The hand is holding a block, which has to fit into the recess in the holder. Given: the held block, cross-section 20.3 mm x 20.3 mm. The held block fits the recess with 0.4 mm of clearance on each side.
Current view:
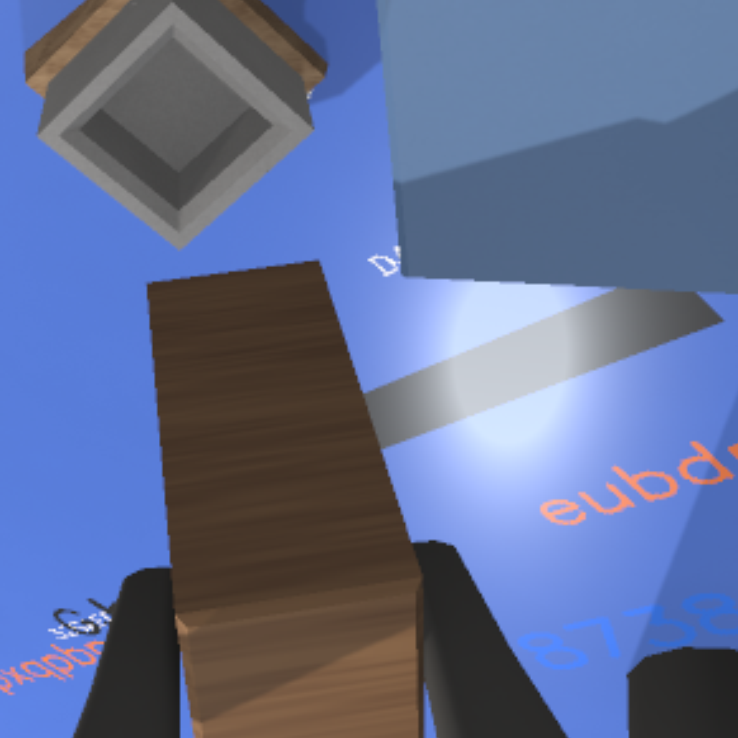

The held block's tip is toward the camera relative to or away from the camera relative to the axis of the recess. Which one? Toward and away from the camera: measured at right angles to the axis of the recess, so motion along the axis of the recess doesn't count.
Away
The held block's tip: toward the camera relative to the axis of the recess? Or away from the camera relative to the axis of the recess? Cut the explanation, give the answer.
Away
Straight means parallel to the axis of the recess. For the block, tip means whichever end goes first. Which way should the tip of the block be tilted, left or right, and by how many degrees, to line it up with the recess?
Right, 4 degrees
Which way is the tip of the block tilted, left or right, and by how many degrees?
Left, 4 degrees
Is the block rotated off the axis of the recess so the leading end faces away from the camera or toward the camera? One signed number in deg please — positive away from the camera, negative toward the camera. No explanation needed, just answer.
1
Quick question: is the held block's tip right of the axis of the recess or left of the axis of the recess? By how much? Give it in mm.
7.3 mm right
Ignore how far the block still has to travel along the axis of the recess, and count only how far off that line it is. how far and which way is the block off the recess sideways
7.3 mm right
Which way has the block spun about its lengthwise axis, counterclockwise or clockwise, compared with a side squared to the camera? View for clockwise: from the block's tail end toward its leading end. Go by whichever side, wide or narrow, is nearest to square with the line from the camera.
Clockwise
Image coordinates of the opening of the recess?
(176, 133)
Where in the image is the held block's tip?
(239, 338)
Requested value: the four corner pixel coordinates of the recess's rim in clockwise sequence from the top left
(77, 135), (173, 42), (274, 131), (178, 217)
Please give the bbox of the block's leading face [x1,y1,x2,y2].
[153, 262, 319, 409]
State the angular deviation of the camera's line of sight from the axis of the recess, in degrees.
27
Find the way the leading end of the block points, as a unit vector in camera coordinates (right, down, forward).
[-0.12, -0.47, 0.88]
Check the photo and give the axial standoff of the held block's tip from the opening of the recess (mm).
45.8
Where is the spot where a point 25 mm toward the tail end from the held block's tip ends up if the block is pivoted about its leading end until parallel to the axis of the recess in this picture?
(251, 483)
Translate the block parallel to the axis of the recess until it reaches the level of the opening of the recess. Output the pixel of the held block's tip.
(225, 159)
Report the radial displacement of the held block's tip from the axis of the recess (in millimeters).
8.8
